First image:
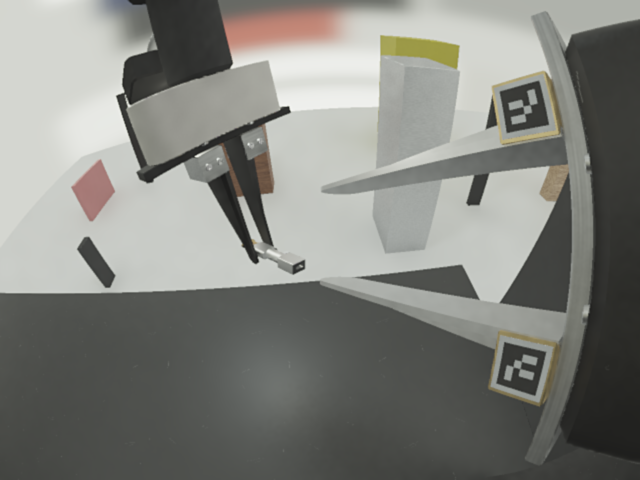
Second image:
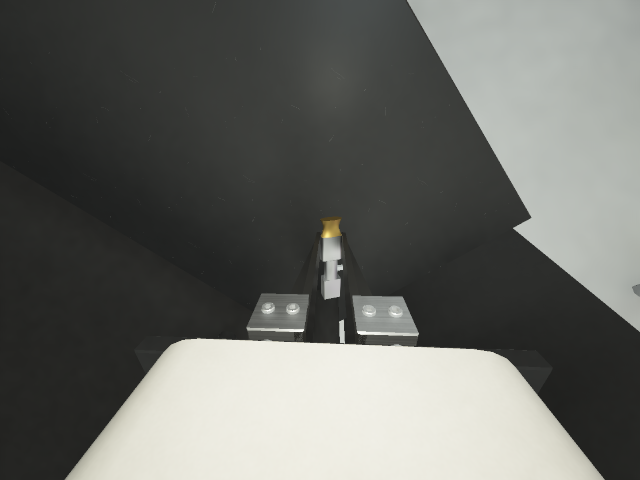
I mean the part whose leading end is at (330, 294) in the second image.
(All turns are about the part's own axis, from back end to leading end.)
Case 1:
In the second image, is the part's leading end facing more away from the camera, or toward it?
away
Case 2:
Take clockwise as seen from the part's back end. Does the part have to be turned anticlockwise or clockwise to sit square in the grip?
clockwise
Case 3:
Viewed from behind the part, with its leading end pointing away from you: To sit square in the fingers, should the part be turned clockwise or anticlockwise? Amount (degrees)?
clockwise, 18 degrees
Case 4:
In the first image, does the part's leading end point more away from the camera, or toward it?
toward
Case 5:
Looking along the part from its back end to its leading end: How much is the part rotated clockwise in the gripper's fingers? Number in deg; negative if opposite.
-18
